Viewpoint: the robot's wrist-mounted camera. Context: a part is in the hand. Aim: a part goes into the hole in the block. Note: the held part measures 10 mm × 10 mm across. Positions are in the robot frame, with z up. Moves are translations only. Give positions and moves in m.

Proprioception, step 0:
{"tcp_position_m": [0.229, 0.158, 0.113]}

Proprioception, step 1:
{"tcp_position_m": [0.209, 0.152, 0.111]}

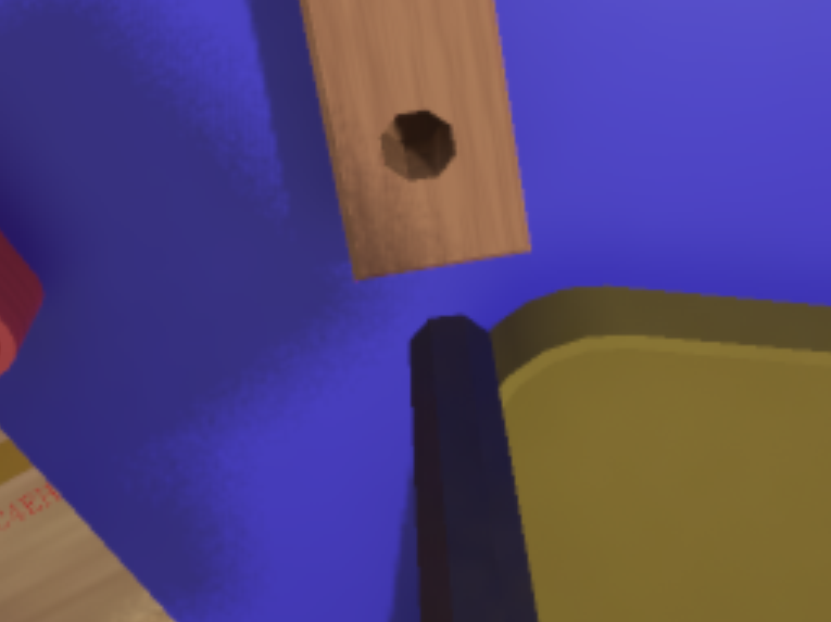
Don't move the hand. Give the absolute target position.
[0.209, 0.152, 0.111]
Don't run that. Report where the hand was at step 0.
[0.229, 0.158, 0.113]
